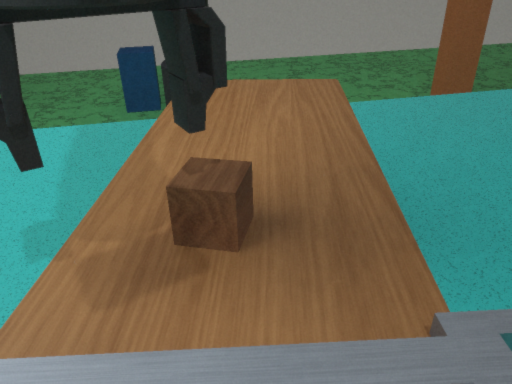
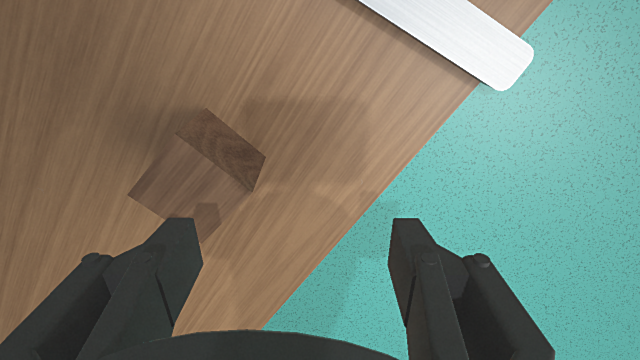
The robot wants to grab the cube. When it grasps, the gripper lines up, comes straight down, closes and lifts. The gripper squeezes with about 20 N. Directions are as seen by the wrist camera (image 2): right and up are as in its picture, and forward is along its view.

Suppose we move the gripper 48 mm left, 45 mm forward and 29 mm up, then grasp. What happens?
It's held firmly, and lifts cleanly.

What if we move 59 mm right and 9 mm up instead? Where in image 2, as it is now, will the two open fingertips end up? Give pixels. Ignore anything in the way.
(355, 219) and (547, 219)

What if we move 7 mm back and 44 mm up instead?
(191, 122) and (394, 123)

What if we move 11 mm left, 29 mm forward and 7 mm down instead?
(199, 245) and (352, 246)

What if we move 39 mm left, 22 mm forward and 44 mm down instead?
(130, 330) and (291, 330)

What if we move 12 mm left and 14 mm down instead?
(166, 280) and (357, 280)

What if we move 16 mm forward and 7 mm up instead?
(213, 217) and (381, 218)

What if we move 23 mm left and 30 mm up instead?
(138, 162) and (329, 162)
